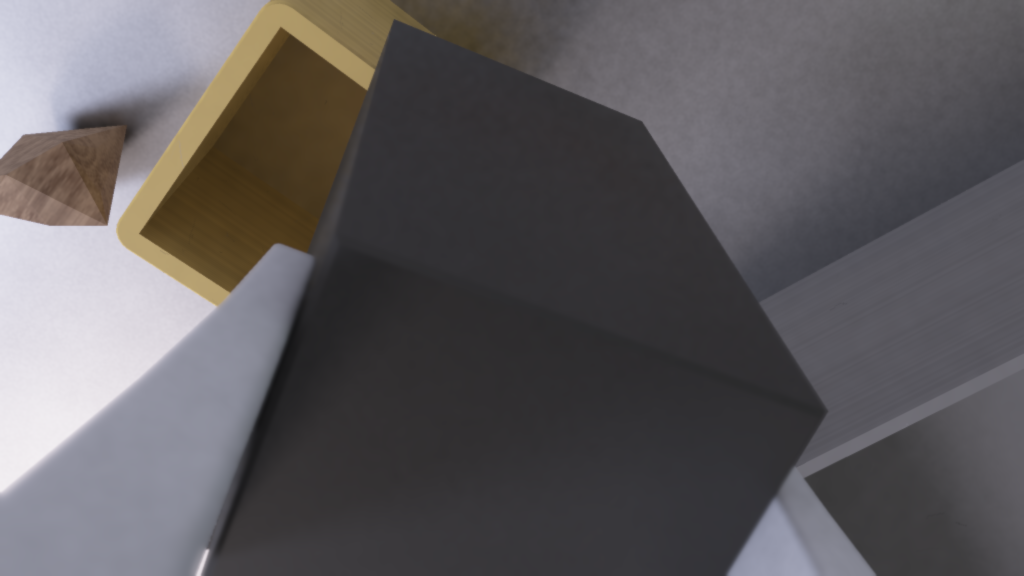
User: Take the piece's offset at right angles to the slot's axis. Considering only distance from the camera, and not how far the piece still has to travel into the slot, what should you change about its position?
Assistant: Move it farther from the camera
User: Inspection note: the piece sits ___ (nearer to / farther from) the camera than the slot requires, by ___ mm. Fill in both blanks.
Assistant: Nearer to, 10.2 mm
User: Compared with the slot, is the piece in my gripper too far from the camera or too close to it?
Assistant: It's too close to the camera.
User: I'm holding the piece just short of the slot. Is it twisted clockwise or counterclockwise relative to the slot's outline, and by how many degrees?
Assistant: Counterclockwise, 15 degrees.
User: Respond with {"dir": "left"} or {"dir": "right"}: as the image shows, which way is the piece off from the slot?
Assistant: {"dir": "right"}
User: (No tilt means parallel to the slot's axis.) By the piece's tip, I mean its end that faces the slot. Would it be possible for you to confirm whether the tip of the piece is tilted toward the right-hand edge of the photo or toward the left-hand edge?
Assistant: It is tilted toward the left-hand edge.
